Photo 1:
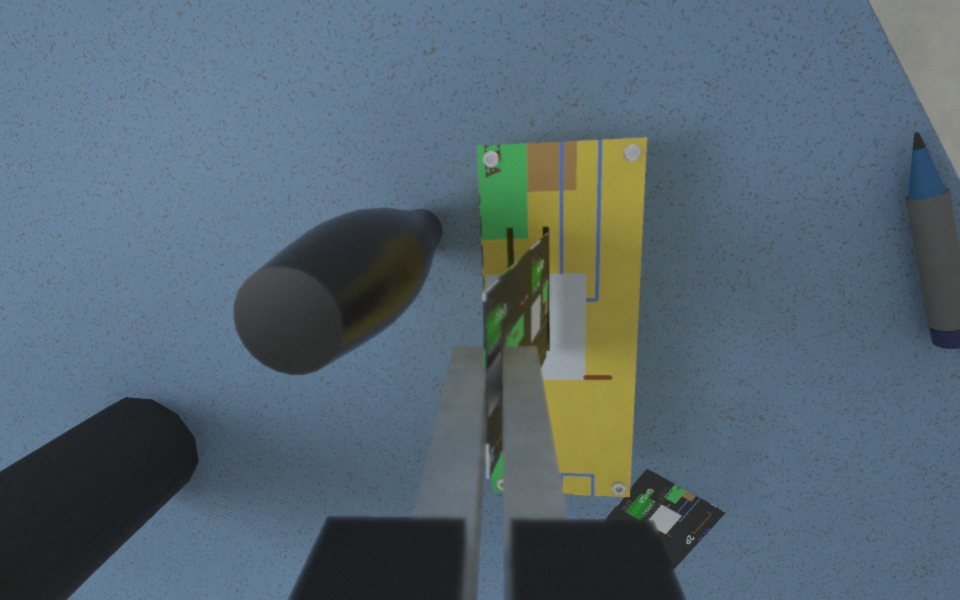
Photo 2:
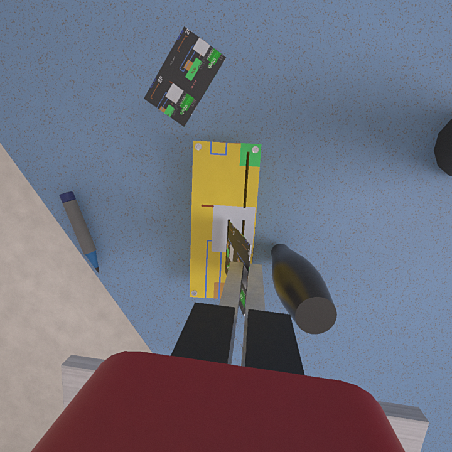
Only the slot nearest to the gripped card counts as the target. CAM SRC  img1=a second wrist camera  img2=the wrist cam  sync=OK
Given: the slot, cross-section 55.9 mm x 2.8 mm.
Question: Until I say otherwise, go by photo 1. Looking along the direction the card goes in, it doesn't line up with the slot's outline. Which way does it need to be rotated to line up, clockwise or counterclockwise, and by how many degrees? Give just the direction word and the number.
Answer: counterclockwise 2
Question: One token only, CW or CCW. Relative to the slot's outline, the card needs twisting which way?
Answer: CCW
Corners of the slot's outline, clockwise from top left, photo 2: [227, 219], [230, 219], [227, 270], [225, 270]
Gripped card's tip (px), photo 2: [227, 247]
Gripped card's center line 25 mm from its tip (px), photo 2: [231, 254]
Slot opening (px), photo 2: [227, 245]
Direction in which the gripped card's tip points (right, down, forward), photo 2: [-0.16, -0.21, 0.96]
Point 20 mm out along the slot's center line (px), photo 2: [227, 251]
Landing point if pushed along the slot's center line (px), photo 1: [546, 292]
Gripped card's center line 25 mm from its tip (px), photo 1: [534, 316]
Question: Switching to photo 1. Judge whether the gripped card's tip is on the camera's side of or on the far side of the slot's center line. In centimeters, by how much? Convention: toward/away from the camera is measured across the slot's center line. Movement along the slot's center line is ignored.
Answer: 0.05 cm to the far side
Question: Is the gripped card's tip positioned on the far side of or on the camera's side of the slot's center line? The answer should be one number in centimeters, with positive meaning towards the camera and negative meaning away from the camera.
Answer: -0.05
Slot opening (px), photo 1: [546, 291]
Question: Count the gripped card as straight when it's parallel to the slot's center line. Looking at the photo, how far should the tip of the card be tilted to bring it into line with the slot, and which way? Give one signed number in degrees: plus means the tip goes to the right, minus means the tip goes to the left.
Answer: -11°
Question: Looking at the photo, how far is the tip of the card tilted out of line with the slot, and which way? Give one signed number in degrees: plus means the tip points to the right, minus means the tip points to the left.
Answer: 11°
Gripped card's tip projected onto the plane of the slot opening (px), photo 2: [227, 245]
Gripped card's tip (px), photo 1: [546, 297]
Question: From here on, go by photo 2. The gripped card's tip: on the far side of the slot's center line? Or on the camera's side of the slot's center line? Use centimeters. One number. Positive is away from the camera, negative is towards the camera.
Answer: -0.05
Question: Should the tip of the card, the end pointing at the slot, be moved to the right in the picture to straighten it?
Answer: Yes
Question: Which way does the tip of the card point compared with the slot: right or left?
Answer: Left
